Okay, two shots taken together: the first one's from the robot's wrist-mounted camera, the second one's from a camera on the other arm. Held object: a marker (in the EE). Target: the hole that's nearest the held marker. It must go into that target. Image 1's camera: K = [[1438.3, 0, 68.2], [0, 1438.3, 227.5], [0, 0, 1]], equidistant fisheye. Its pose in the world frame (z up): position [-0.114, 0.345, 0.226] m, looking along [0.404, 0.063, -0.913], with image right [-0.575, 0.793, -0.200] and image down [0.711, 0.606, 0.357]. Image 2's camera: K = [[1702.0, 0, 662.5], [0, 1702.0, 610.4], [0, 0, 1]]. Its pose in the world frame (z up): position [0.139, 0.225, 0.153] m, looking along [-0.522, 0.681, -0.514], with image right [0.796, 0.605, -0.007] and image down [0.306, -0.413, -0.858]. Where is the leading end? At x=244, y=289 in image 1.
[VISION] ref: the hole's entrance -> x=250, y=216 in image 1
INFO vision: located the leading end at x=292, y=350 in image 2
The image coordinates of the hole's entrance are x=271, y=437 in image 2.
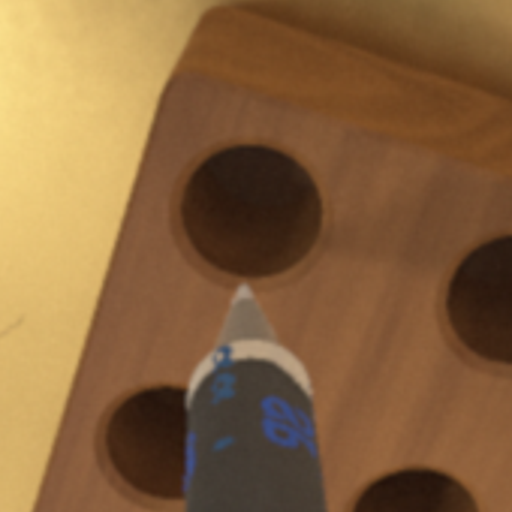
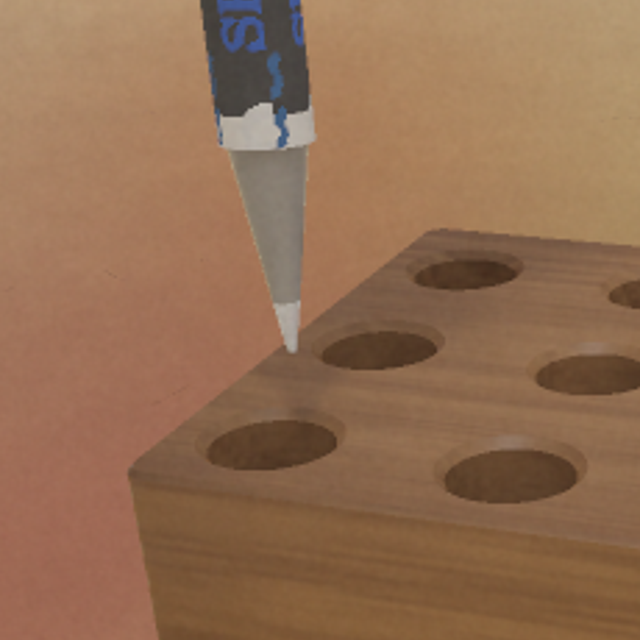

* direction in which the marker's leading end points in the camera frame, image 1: [0.09, -0.34, 0.93]
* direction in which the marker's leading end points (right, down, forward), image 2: [0.03, 0.91, 0.42]
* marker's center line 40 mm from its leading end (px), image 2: x=258, y=69
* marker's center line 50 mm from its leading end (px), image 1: x=254, y=488
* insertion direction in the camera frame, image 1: [0.20, -0.36, 0.91]
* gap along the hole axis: 13.9 mm
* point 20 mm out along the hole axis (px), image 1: x=237, y=273
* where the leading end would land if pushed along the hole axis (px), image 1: x=253, y=249
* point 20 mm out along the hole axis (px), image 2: x=253, y=312

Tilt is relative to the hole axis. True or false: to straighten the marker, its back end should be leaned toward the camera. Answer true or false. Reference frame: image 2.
true

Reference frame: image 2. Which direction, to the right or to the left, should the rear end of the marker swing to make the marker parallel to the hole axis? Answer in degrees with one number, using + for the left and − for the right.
1
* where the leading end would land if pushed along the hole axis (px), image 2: x=303, y=436
